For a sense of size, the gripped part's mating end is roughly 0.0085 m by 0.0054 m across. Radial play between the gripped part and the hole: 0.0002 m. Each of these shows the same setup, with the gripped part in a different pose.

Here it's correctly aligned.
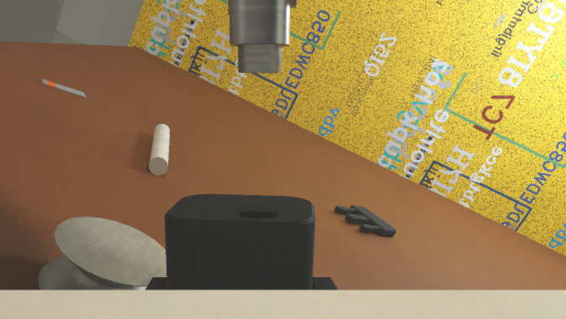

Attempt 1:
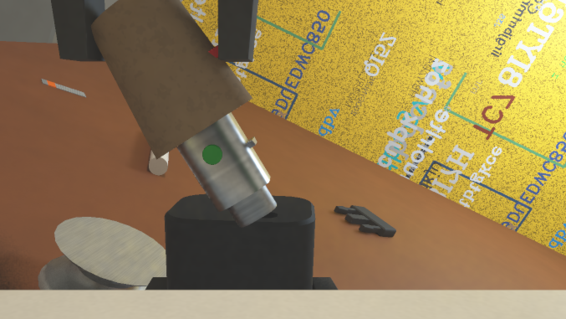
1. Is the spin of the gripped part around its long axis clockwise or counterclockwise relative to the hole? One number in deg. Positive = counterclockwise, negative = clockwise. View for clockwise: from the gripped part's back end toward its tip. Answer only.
+0.9
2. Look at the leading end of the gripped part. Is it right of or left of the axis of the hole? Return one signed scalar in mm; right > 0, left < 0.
0
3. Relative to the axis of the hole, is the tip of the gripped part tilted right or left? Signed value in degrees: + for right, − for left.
+32.2
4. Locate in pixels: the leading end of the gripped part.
[258, 216]

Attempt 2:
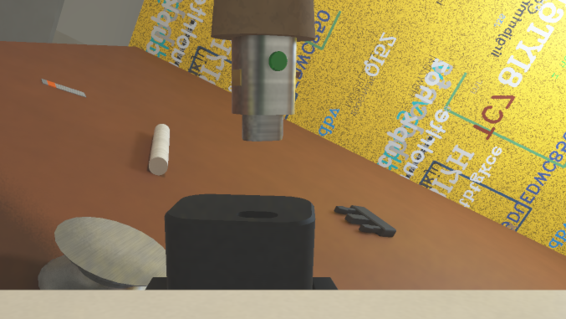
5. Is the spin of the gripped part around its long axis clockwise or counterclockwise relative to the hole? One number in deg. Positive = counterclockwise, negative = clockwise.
+31.8
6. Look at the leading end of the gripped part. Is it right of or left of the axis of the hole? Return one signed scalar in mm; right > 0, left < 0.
+1
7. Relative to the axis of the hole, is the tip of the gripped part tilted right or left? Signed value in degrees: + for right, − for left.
0.0
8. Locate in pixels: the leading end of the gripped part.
[262, 139]
